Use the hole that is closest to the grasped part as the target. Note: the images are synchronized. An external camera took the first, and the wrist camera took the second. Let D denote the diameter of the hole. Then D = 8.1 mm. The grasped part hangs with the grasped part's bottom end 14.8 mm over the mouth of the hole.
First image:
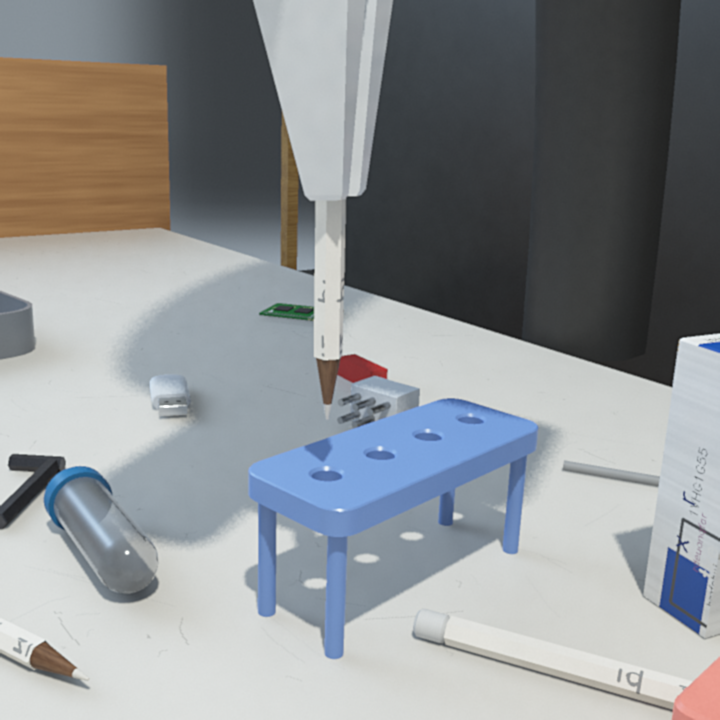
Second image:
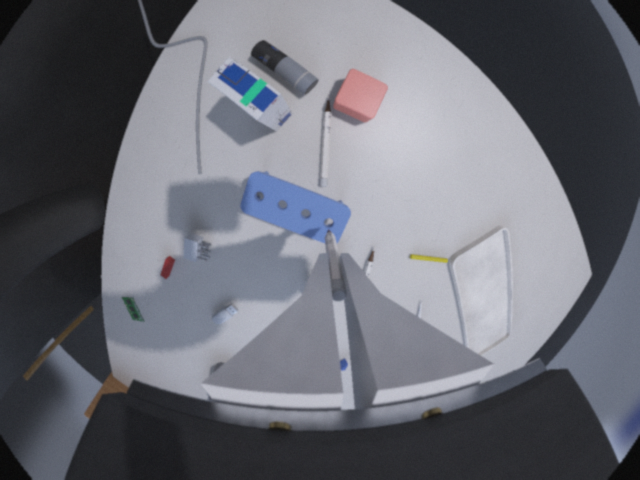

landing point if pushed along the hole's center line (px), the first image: (325, 472)
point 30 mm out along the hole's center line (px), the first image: (329, 363)
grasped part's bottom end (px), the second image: (328, 229)
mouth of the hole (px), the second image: (328, 223)
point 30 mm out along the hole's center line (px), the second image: (330, 234)
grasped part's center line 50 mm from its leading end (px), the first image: (330, 223)
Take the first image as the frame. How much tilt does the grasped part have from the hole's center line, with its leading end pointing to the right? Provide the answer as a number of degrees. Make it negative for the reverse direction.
1
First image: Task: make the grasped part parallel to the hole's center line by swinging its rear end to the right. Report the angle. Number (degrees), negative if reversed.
1
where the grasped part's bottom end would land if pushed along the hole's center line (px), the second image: (327, 223)
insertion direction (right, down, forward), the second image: [-0.01, -0.35, 0.94]
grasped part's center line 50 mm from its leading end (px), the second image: (332, 256)
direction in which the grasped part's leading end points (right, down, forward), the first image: [-0.03, 0.96, 0.29]
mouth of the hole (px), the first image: (327, 473)
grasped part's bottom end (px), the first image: (327, 418)
